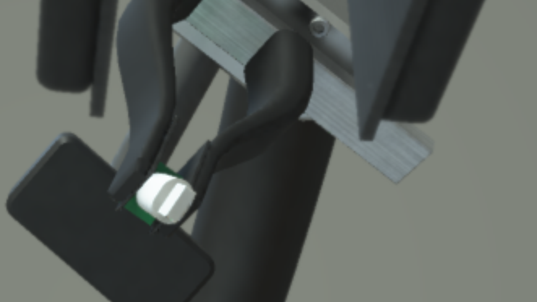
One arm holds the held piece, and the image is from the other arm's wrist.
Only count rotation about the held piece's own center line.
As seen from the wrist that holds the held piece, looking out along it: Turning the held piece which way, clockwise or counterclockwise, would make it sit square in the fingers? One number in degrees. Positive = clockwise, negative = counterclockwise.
-2
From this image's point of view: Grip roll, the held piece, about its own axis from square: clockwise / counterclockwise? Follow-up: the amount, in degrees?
Counterclockwise, 2°
